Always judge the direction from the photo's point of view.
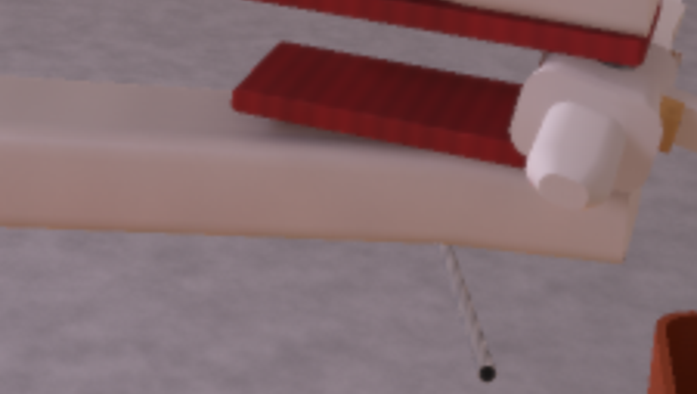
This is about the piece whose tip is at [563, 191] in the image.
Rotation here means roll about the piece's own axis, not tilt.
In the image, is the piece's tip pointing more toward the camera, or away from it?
toward
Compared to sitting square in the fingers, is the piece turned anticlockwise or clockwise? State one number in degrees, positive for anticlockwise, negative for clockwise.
-12
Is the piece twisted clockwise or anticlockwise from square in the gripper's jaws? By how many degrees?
clockwise, 12°
